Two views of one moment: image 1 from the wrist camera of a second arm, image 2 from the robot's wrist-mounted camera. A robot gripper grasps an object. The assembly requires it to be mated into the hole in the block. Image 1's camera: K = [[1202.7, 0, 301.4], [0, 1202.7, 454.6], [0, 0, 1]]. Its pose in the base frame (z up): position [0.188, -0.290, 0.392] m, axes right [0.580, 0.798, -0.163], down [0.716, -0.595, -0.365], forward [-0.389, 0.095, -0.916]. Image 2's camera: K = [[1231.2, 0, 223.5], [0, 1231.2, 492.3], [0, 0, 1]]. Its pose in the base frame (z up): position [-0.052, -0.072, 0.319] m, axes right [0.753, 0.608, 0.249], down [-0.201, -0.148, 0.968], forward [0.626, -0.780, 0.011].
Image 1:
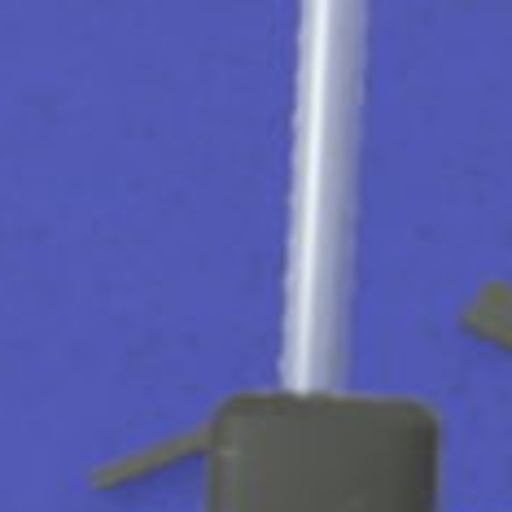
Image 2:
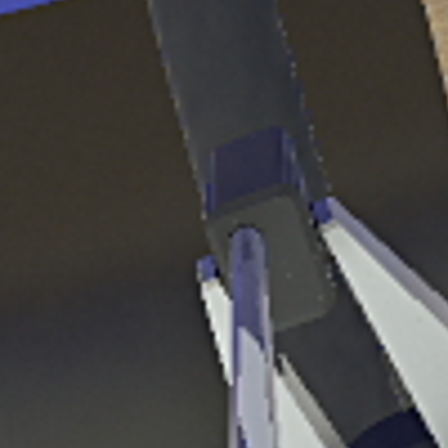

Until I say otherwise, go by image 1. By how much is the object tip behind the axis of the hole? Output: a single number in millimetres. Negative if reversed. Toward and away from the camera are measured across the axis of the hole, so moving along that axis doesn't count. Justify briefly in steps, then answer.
Image 1: leading end at (313, 391), hole at (313, 392)
Image 2: leading end at (246, 243), hole at (246, 243)
Let g be the gap along the axis, d the offset away from image 1's camera, and s the offset to the right in image 1
s ≈ 0.0 mm
In image 1 it looks 0.1 mm out along the axis: 1.0 g + 0.02 d = 0.1
In image 2 it looks 0.0 mm out along the axis: 0.26 g - 0.88 d - 0.4 s = 0.0
Solving: g = 0.1 mm, d = 0.0 mm
Answer: 0.0
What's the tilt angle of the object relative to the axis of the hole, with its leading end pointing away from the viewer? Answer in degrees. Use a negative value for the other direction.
0
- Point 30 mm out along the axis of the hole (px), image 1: (328, 121)
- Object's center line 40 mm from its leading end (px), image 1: (333, 27)
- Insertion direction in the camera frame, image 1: [-0.05, 1.00, 0.07]
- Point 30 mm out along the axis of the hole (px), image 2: (248, 282)
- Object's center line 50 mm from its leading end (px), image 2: (249, 314)
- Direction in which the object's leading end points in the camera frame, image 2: [0.01, -0.44, 0.90]
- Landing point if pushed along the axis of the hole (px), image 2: (246, 243)
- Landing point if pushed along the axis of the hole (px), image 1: (313, 392)
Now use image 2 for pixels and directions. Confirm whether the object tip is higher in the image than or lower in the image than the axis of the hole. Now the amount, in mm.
0.0 mm
